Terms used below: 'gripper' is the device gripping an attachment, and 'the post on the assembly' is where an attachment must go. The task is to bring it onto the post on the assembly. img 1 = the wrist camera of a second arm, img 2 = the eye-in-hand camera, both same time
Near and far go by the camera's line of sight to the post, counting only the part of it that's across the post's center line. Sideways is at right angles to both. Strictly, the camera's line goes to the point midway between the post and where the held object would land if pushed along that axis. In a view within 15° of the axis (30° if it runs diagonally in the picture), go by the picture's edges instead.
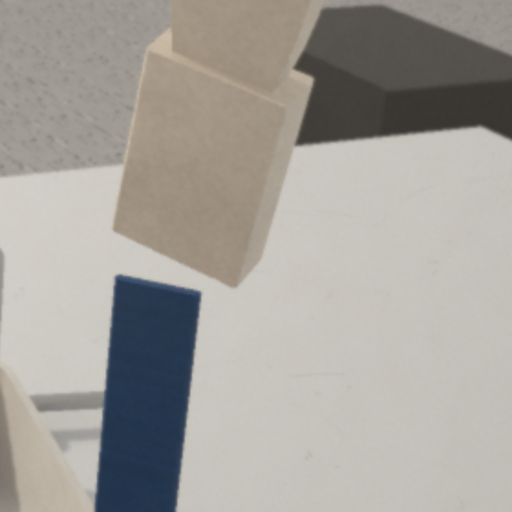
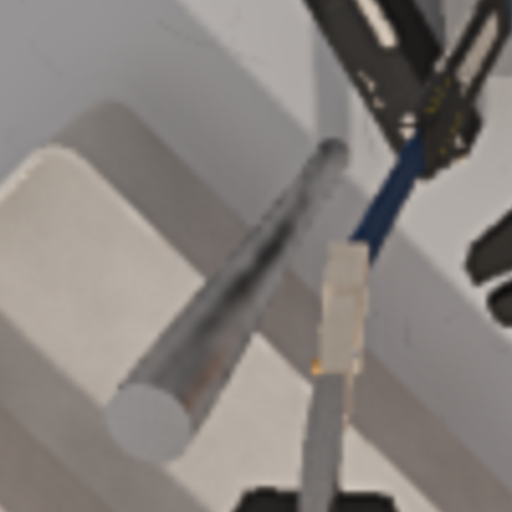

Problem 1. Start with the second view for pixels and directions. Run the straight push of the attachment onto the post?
Not yet. Tilt the attachment's tail end 7 degrees to the left and 16 degrees away from the viewer, pivoting on its leading end. Twist it 9 degrees anticlockwise, as seen from its tail end. Shift the attachment 0.7 mm to the left and 4.2 mm away from the viewer. Then slide it straight on.
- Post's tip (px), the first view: (157, 284)
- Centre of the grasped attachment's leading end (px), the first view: (185, 245)
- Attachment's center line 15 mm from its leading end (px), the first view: (215, 121)
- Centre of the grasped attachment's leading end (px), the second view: (347, 283)
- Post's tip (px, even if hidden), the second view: (343, 282)
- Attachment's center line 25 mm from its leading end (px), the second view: (340, 336)
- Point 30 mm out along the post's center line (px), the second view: (290, 376)
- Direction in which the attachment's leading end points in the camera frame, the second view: [0.00, -0.26, 0.97]
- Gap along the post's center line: 6.2 mm
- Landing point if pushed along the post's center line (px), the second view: (357, 266)
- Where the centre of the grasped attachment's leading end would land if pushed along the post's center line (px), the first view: (179, 301)
